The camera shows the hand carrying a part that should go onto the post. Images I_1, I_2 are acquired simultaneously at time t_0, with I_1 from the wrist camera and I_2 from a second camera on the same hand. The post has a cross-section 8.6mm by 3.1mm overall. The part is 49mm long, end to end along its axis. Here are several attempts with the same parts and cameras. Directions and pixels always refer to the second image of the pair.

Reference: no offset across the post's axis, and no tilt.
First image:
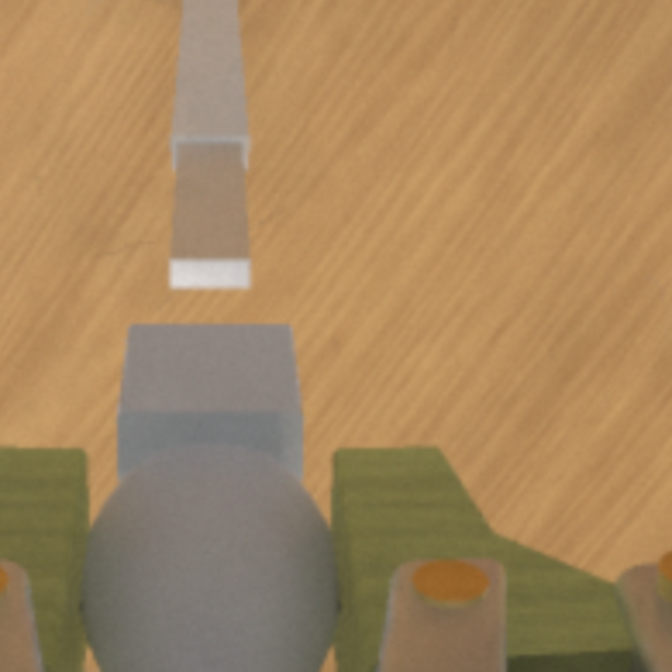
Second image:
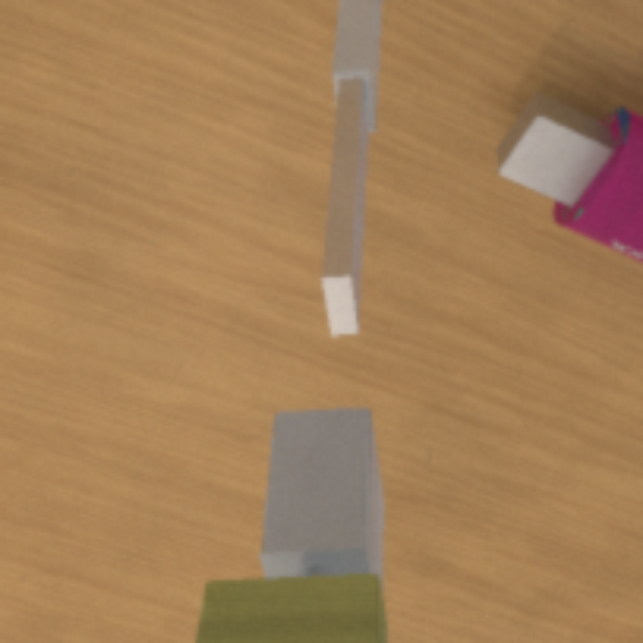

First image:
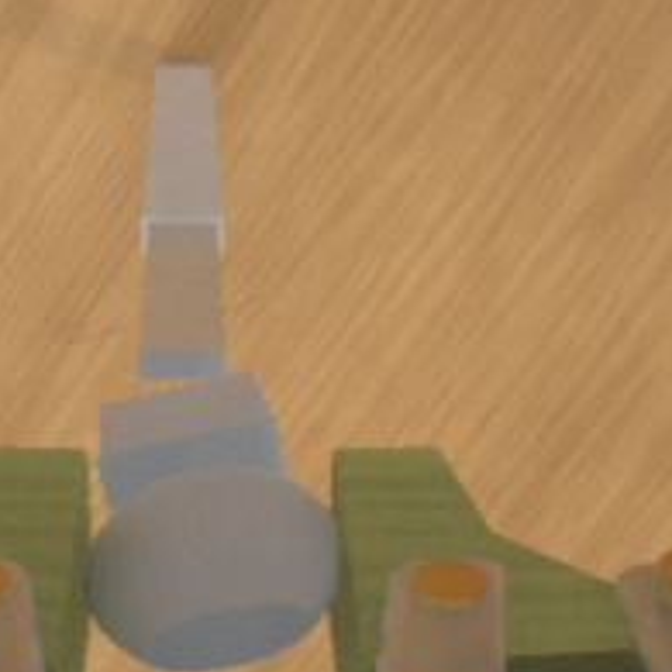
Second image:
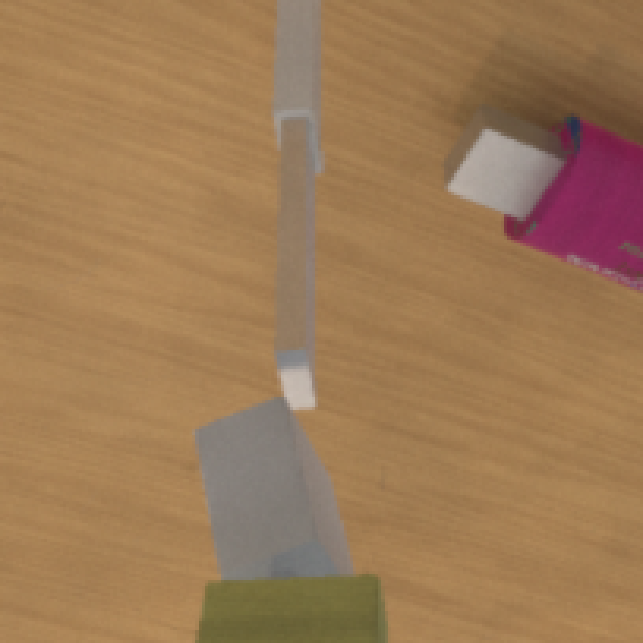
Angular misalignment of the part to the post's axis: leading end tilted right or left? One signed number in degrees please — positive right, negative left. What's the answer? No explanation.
-10.3
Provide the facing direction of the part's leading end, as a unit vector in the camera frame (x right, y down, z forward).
[-0.23, -0.82, 0.52]
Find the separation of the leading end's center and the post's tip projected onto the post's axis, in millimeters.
9.7 mm

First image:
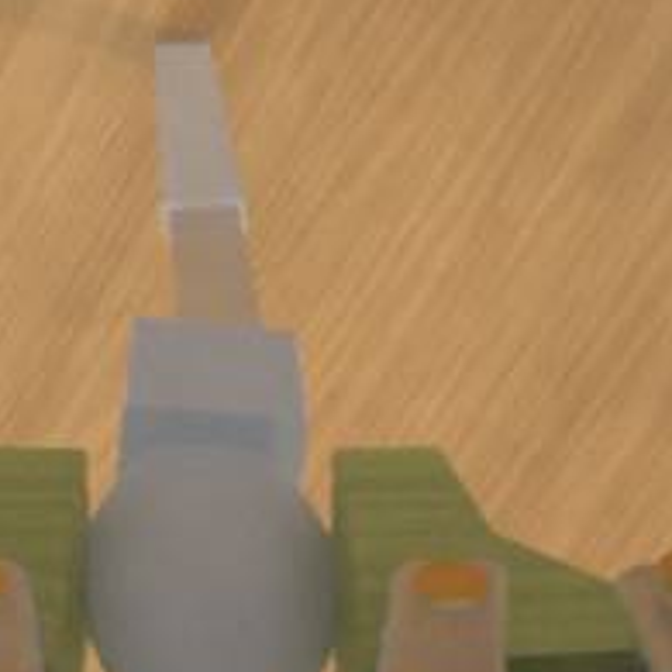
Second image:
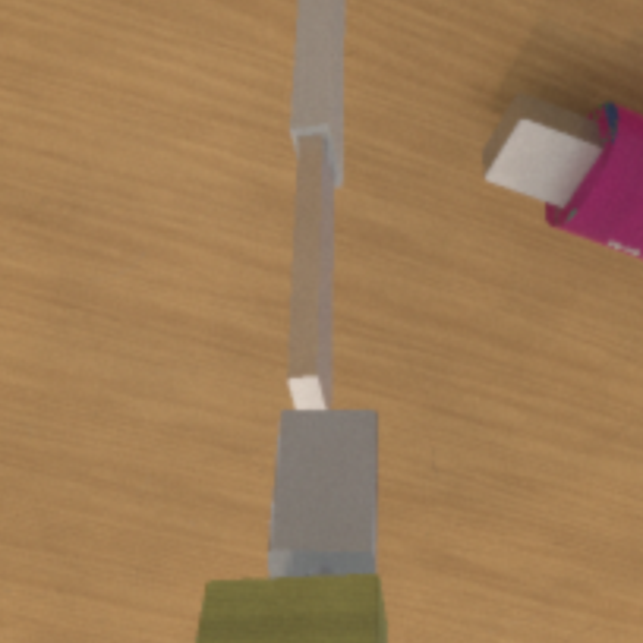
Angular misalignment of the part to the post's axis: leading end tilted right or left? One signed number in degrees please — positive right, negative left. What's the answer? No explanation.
2.2
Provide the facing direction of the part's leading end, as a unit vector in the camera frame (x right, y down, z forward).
[0.01, -0.82, 0.58]
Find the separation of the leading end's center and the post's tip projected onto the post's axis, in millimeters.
9.2 mm

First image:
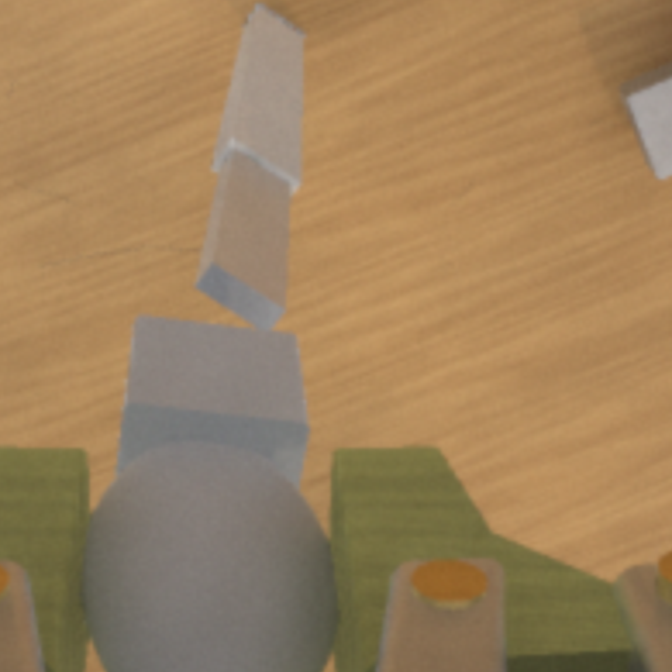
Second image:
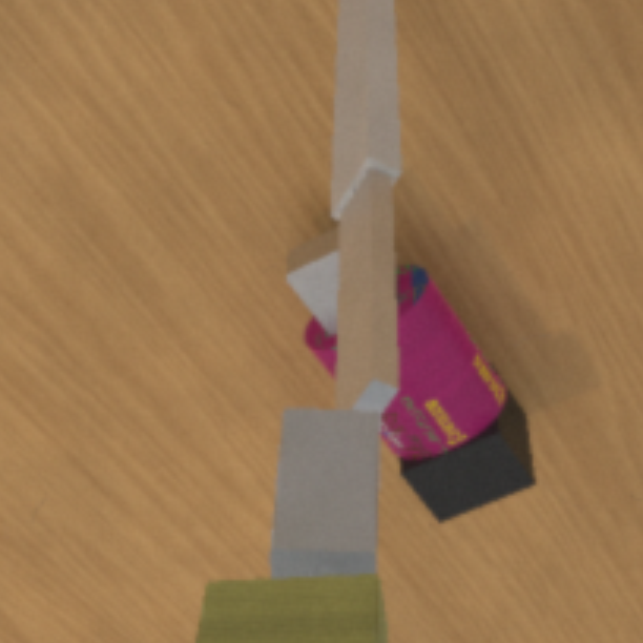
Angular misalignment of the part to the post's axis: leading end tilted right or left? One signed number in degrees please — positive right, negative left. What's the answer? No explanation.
1.7
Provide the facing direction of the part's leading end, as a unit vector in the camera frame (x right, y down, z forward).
[0.01, -0.82, 0.58]
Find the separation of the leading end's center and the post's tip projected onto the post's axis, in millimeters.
9.6 mm

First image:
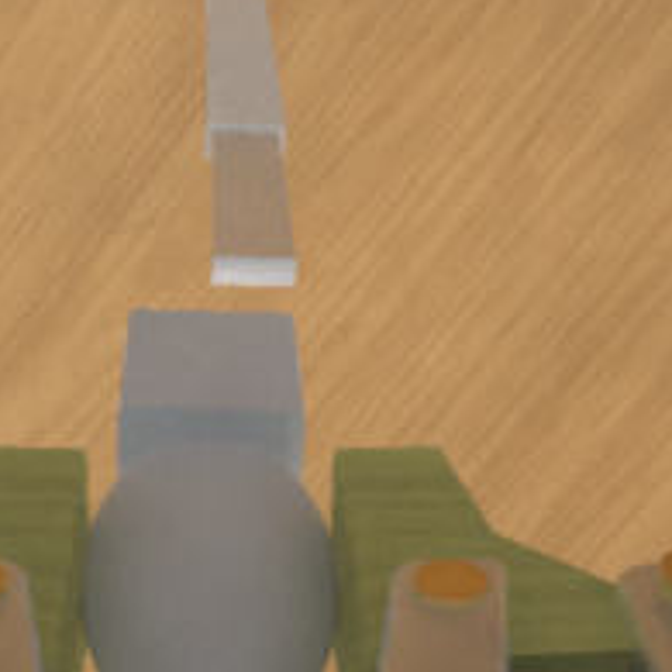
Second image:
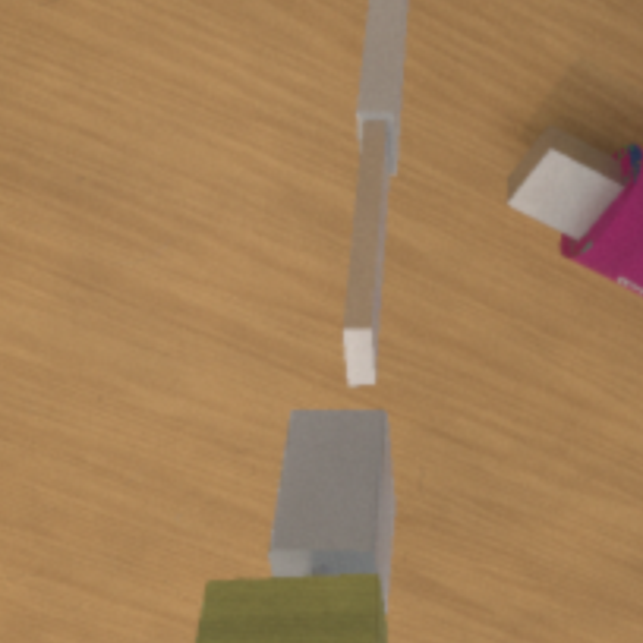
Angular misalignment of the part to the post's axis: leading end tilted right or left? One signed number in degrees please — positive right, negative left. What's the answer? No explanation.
1.5
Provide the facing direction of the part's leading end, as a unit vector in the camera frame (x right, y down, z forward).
[0.06, -0.82, 0.57]
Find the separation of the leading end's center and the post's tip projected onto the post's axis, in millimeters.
19.8 mm

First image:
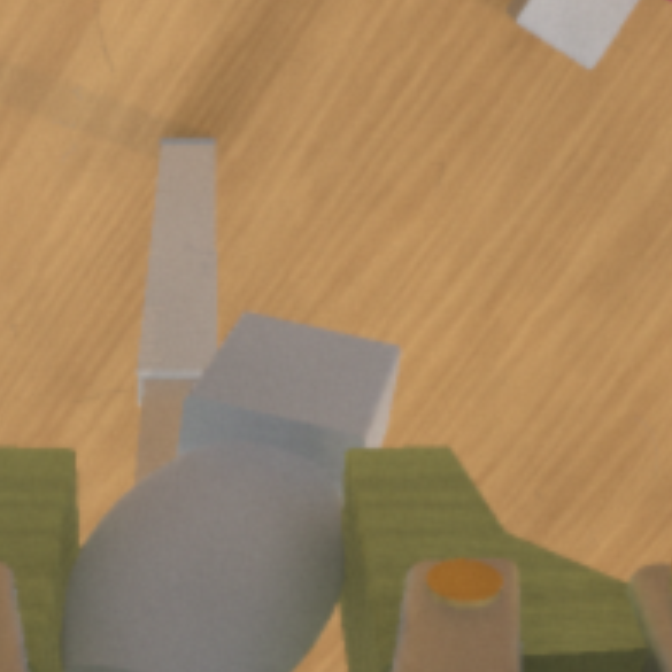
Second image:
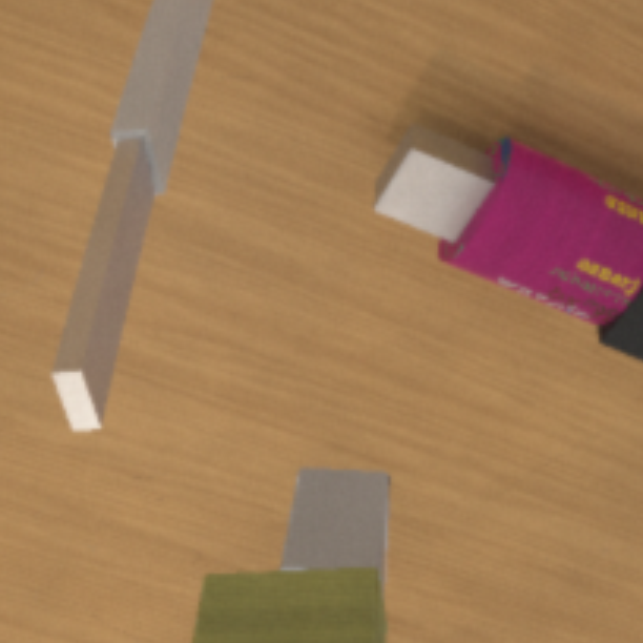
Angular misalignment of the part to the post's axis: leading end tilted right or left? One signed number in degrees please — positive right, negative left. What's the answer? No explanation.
4.7
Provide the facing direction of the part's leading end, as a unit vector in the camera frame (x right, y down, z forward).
[0.03, -0.62, 0.78]
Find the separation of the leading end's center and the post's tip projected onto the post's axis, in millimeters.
7.7 mm
